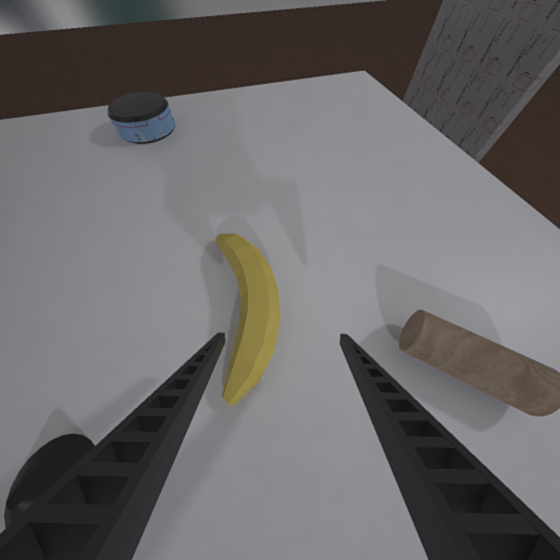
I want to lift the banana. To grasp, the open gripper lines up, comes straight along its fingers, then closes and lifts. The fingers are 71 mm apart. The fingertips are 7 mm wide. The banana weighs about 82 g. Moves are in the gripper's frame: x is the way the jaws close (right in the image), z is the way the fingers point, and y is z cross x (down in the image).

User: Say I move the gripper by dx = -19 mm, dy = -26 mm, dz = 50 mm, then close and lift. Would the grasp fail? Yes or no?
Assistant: Yes

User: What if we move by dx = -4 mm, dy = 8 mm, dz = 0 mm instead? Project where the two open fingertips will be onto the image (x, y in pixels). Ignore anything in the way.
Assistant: (219, 348) and (331, 350)

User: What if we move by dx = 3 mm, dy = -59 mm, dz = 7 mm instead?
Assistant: (227, 239) and (350, 240)

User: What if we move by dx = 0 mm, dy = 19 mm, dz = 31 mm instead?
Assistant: (236, 338) and (327, 339)
